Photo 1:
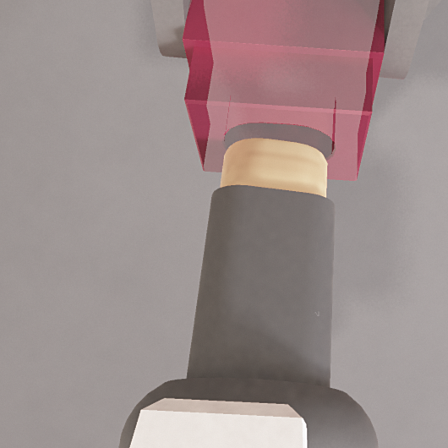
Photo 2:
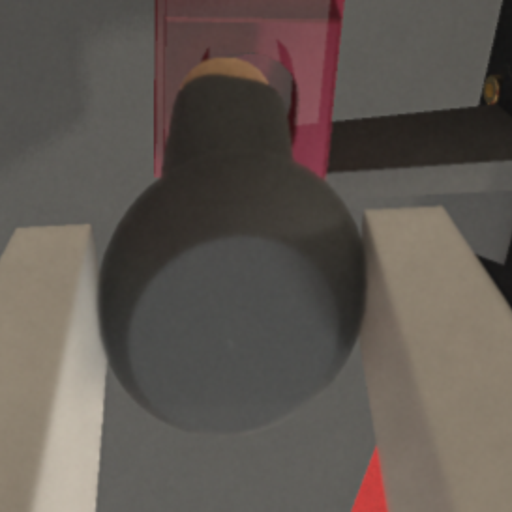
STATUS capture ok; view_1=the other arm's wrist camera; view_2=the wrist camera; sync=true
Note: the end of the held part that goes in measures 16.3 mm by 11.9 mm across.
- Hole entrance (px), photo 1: (279, 146)
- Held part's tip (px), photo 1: (276, 157)
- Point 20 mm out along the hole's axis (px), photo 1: (267, 272)
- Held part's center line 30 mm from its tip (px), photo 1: (259, 354)
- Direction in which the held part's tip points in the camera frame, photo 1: [0.04, -0.87, 0.50]
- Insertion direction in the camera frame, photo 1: [0.05, -0.87, 0.49]
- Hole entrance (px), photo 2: (247, 116)
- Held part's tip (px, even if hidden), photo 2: (220, 113)
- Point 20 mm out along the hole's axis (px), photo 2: (254, 193)
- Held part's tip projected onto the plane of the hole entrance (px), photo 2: (220, 112)
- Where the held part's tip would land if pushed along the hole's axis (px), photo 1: (276, 156)
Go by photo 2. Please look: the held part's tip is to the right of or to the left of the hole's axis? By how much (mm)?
Left, 3 mm
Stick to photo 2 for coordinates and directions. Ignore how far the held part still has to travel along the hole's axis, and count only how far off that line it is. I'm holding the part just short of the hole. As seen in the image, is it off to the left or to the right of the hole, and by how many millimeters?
To the left, 3 mm
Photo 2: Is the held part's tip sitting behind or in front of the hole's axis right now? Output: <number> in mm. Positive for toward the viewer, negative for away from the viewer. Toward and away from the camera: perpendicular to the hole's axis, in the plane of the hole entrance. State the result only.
1
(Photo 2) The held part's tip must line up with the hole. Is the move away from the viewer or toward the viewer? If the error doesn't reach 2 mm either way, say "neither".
neither
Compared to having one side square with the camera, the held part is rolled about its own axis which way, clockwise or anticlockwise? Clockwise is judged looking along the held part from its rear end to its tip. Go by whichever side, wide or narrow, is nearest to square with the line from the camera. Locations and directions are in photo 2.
Clockwise
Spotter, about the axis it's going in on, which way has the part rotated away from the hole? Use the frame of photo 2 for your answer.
Clockwise
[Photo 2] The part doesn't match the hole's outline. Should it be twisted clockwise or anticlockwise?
anticlockwise
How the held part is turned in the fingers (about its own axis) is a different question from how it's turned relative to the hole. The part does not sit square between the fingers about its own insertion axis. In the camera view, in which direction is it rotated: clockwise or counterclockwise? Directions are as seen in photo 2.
Clockwise
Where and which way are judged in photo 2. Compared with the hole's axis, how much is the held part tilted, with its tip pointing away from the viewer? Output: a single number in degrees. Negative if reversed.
-1
